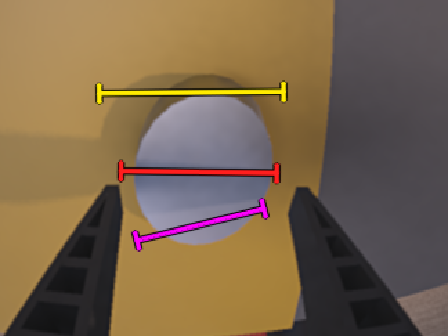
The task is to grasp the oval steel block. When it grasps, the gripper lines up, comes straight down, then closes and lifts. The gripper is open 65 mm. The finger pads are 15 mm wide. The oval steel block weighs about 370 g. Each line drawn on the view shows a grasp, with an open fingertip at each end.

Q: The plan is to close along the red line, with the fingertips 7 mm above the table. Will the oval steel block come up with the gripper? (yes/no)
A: yes
